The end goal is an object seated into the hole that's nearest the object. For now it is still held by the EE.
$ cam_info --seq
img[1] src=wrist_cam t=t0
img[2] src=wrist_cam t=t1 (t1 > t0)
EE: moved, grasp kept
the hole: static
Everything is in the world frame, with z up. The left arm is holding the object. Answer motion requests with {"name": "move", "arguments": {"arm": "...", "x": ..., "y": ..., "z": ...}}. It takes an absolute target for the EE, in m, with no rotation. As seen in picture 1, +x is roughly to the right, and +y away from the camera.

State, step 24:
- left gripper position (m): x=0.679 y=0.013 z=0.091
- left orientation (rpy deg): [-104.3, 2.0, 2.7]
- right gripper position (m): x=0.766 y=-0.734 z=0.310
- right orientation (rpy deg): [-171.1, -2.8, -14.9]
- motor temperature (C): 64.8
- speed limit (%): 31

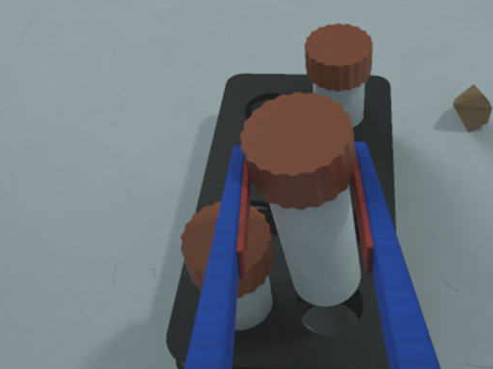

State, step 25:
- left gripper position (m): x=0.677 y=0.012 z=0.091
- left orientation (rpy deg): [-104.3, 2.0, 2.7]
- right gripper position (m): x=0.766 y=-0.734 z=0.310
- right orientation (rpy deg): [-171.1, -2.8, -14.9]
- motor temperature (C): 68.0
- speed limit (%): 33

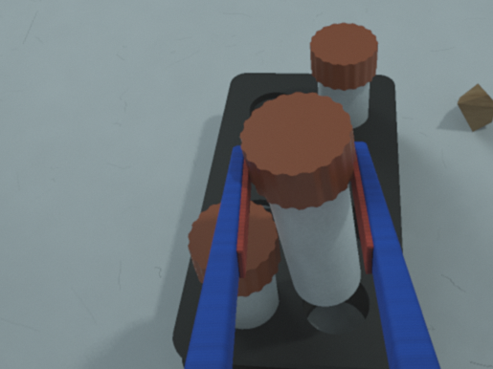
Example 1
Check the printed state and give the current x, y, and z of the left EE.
x=0.677 y=0.012 z=0.091
